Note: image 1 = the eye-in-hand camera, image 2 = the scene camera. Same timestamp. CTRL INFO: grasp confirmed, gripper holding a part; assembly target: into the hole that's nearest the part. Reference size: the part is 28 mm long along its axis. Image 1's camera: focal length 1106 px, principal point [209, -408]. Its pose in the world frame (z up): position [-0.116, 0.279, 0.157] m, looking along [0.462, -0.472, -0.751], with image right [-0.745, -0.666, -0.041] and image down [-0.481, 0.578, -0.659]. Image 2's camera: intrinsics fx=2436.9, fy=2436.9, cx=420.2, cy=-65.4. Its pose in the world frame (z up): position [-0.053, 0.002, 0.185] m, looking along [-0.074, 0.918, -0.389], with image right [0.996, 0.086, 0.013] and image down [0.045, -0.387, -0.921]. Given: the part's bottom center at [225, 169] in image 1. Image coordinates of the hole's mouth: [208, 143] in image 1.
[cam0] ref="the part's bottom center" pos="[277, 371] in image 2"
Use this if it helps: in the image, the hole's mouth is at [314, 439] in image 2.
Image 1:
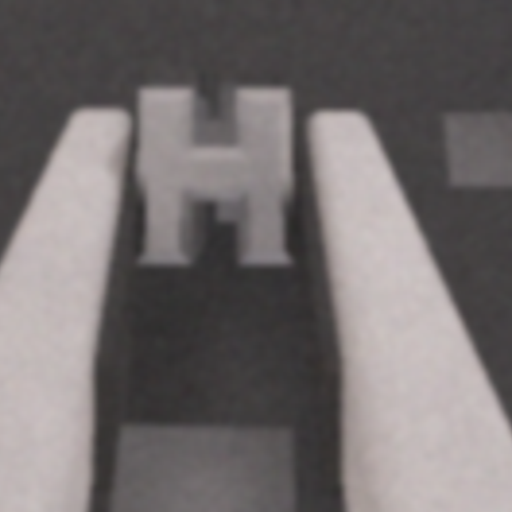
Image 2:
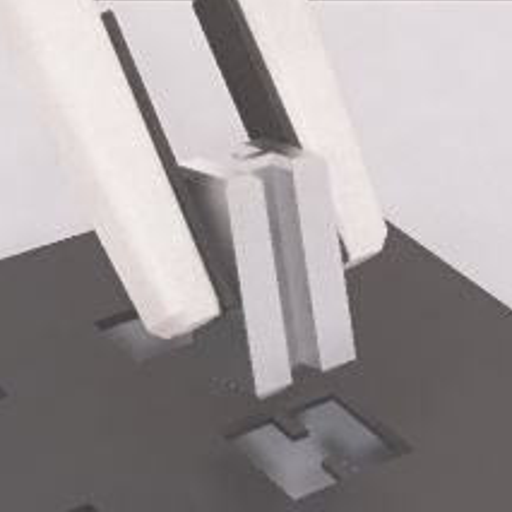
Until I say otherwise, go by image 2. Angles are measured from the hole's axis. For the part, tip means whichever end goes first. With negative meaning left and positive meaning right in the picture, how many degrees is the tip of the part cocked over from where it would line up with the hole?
8°
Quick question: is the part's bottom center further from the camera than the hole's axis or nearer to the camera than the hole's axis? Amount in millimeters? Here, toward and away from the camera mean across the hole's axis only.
2.8 mm further
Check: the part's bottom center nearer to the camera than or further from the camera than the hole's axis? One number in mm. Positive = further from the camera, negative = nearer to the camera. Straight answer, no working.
2.8
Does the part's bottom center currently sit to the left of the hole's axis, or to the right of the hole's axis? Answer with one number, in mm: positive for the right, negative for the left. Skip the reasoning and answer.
-4.6
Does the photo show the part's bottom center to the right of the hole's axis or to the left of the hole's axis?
left
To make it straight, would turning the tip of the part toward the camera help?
No
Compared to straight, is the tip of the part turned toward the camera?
Yes
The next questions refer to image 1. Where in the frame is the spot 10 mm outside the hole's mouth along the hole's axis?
[204, 119]
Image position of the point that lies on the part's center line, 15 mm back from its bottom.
[219, 171]
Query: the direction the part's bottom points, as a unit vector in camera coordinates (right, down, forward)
[0.05, 0.45, 0.89]
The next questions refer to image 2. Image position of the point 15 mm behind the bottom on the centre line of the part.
[259, 256]
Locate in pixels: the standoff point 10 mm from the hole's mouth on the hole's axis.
[314, 370]
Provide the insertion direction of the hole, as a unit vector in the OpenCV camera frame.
[-0.01, 0.92, 0.39]
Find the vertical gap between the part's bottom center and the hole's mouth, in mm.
8.2
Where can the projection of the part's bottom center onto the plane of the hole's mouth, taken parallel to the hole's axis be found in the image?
[277, 427]
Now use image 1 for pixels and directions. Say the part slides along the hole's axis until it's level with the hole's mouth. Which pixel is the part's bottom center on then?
[227, 187]
